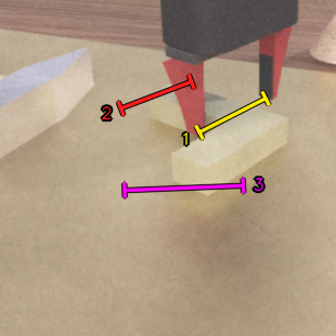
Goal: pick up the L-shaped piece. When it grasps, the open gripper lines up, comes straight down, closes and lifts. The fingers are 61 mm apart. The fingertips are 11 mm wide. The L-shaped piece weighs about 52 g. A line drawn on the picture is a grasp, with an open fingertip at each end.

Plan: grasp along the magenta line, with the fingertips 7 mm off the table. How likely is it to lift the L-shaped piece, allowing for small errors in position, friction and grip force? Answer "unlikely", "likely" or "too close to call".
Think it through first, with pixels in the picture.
Open fingertips: (124, 190) and (243, 185)
Way in: clear.
The fingers overlap it by 10 mm from their tips.
They only catch its edge, so the first finger pushes it aside.
Answer: unlikely
